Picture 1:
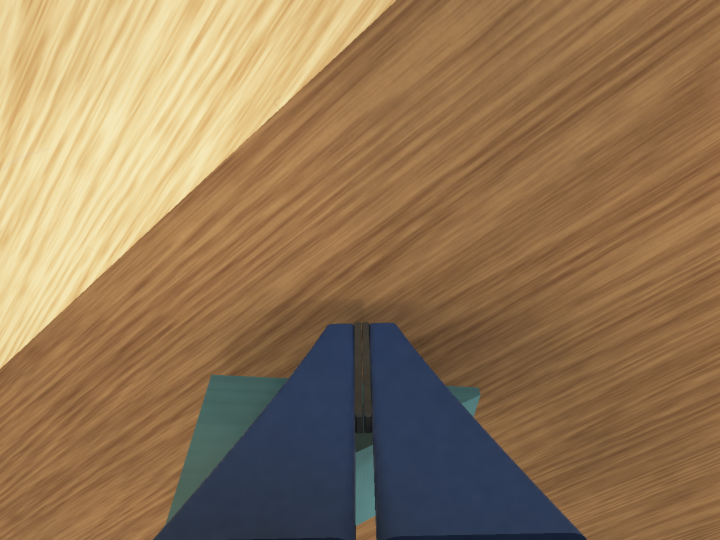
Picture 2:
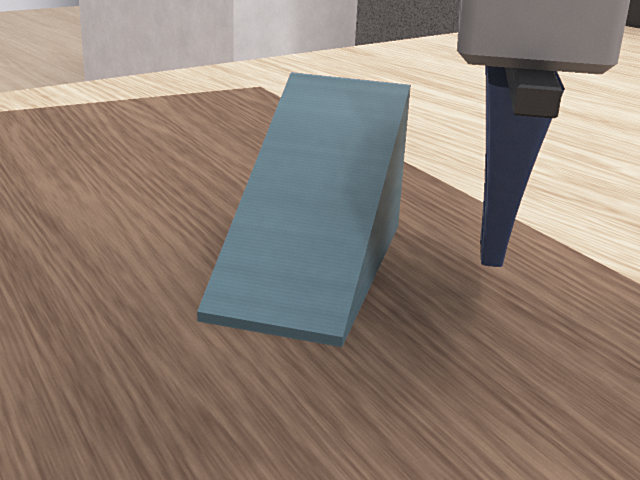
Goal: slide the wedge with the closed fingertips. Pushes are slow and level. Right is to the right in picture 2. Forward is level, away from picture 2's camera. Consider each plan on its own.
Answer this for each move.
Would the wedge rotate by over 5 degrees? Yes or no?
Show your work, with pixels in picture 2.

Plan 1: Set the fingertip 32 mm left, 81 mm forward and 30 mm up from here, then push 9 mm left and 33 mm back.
Center of mass: [323, 202]
Path: [367, 78] to [345, 101]
The line of the push goes through the center of mass.
That leaves almost no lever to turn it.
Answer: No

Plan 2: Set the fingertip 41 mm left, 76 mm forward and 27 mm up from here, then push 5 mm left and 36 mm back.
Center of mass: [323, 202]
Path: [343, 87] to [331, 114]
The line of the push goes through the center of mass.
That leaves almost no lever to turn it.
Answer: No
